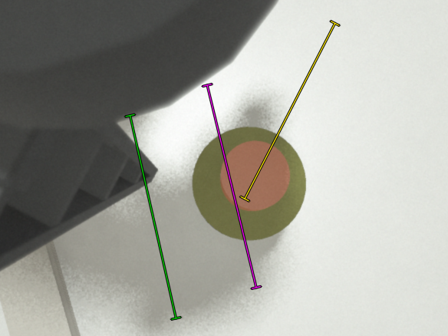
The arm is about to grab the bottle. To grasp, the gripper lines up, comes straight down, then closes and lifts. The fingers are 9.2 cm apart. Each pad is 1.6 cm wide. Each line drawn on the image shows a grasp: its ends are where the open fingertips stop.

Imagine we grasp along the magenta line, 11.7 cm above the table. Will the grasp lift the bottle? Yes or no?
Yes
